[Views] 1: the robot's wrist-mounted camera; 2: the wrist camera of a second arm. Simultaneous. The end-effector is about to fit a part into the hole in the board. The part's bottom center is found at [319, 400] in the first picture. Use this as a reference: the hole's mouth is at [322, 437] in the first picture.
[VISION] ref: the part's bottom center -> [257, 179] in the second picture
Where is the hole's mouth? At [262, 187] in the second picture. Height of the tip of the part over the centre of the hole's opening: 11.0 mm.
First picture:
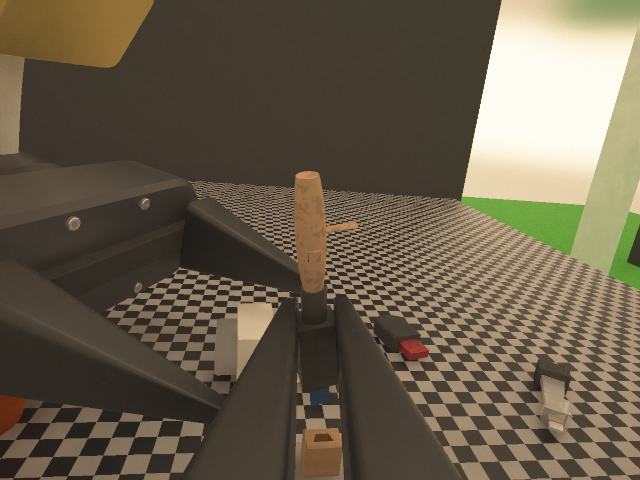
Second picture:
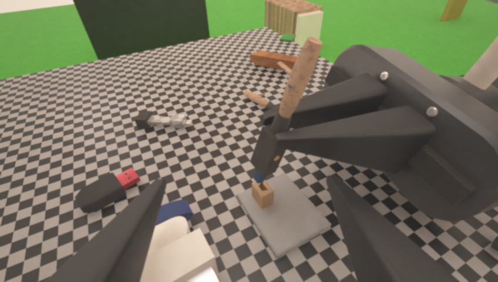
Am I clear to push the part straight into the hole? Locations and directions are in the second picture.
Not yet. Tilt the part's top 15° left, pivoting on its bottom. Turn it 6° clockwise, as seen from its top. Move the part 3 mm right and 4 mm to the far side. Then push it straight in.
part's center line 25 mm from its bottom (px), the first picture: [316, 347]
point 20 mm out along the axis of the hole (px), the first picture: [328, 387]
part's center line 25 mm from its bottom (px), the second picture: [269, 149]
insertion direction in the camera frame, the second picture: [0.02, 0.75, 0.66]
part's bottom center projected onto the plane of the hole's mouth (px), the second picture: [257, 192]
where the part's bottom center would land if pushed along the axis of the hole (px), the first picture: [316, 427]

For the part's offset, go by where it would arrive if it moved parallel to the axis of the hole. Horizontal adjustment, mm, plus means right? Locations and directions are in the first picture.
3 mm

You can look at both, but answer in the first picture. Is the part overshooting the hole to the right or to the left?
left
